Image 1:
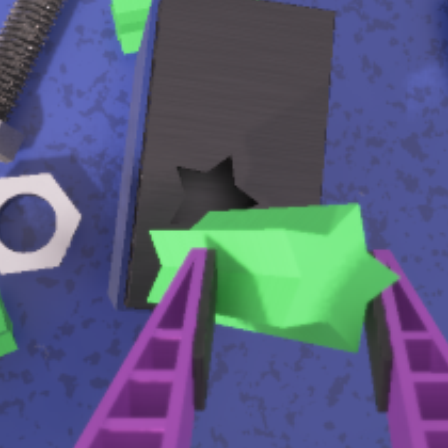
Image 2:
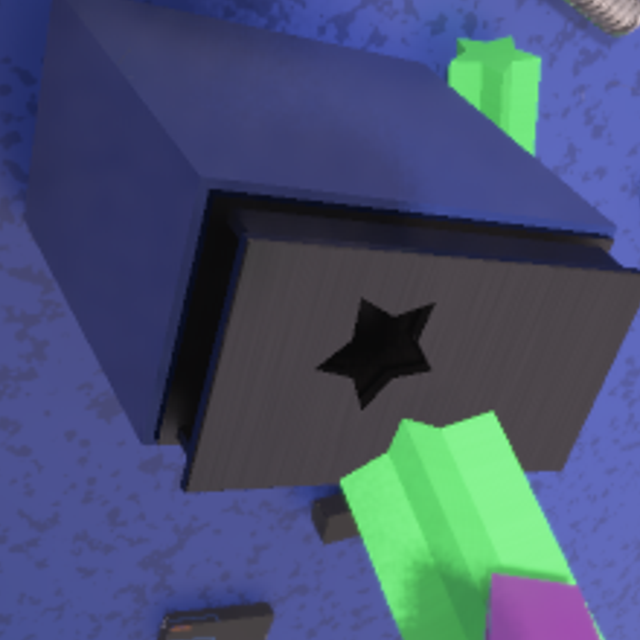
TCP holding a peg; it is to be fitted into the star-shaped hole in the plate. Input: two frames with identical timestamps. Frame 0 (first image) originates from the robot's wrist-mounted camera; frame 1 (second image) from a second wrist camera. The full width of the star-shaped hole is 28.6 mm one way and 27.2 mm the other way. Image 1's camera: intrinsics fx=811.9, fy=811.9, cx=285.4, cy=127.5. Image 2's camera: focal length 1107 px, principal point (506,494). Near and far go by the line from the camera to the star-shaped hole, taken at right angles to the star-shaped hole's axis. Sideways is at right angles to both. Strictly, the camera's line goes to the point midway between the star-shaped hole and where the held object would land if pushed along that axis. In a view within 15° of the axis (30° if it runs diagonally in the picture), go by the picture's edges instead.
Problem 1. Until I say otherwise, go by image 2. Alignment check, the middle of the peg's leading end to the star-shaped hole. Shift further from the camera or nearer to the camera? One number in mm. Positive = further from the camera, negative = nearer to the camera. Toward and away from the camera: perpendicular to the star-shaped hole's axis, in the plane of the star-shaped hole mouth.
+22.2
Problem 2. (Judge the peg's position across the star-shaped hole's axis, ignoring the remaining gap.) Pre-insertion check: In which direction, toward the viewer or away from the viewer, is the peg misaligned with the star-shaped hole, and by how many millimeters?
Toward the viewer, 22.2 mm
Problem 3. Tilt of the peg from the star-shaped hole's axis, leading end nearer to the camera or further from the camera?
Nearer
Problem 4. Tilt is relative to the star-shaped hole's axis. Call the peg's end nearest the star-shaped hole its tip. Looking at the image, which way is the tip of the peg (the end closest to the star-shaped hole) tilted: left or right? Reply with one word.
right
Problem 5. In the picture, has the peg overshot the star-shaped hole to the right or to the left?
It has overshot to the left.
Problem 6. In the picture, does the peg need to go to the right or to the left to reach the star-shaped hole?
It needs to go to the right.
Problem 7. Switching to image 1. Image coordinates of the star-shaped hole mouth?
(212,198)
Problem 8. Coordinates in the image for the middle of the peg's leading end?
(191,265)
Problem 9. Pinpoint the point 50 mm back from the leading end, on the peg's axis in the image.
(299,274)
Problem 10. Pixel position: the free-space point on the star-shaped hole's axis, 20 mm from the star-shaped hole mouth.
(222,194)
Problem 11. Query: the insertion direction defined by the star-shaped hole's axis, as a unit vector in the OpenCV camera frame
[-0.24, 0.15, 0.96]
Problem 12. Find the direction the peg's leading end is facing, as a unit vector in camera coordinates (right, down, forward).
[-0.51, 0.11, 0.85]
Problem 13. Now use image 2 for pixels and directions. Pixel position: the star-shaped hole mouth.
(382,351)
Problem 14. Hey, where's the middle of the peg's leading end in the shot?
(422,457)
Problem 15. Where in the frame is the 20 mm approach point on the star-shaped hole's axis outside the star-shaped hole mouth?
(427,407)
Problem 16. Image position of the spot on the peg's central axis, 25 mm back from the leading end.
(480,589)
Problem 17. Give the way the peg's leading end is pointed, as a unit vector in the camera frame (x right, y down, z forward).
[-0.39, -0.83, 0.41]
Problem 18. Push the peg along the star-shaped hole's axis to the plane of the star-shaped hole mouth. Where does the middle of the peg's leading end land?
(303,302)
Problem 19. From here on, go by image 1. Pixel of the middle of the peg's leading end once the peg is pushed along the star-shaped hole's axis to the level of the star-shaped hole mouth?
(171,263)
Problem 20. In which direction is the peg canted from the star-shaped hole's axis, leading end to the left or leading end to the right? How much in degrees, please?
Left, 17.2°
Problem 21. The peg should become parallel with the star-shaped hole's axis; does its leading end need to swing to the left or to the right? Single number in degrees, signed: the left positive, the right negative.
-17.2
